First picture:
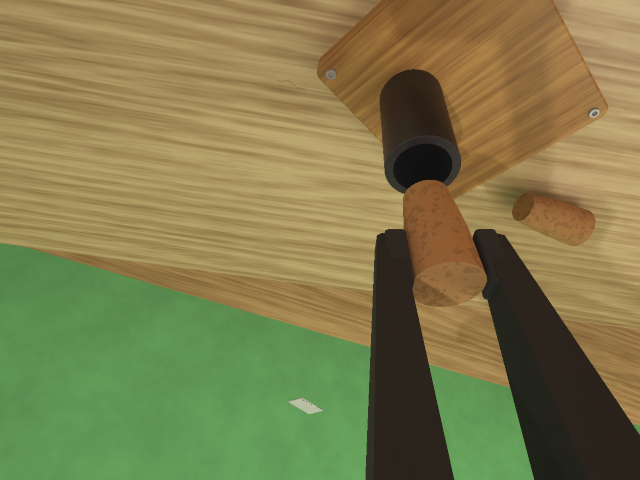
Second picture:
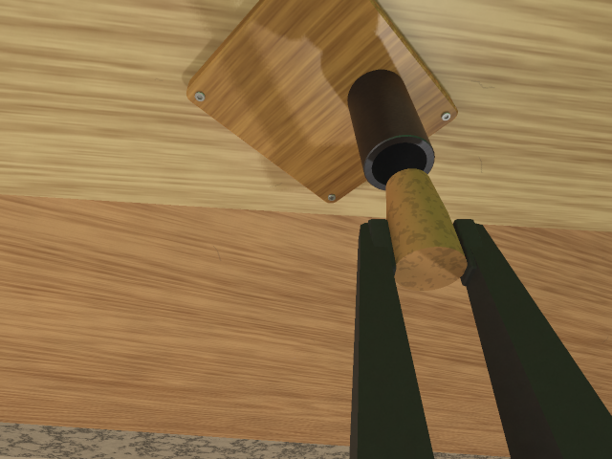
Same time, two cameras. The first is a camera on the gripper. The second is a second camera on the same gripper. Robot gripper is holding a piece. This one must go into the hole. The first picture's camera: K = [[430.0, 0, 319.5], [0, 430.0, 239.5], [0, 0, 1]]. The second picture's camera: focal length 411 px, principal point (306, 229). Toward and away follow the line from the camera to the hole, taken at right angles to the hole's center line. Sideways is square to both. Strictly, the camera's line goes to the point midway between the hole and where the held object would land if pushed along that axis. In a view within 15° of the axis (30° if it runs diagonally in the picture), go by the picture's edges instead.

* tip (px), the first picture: (425, 197)
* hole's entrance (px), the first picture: (422, 168)
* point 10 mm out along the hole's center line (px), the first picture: (425, 186)
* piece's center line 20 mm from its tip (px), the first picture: (437, 242)
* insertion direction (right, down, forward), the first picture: [0.06, -0.73, 0.69]
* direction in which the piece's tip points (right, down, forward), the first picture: [0.00, -0.73, 0.68]
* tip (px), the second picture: (408, 185)
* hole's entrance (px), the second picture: (399, 165)
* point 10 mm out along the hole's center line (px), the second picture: (405, 183)
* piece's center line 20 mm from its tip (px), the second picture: (419, 229)
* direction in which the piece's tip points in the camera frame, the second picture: [0.00, -0.73, 0.68]
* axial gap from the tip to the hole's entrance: 13.3 mm
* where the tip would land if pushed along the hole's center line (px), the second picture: (399, 161)
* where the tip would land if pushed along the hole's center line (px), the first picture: (421, 172)

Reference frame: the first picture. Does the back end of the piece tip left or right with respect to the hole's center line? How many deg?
3° right

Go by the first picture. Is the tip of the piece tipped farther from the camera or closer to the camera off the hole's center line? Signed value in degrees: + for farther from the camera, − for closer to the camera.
-1

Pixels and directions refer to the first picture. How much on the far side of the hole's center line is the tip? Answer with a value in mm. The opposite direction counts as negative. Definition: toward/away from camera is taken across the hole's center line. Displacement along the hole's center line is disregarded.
1.8

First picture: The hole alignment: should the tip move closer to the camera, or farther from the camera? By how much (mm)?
1.8 mm closer

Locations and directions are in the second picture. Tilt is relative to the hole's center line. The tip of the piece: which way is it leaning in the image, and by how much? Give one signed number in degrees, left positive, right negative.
-3°
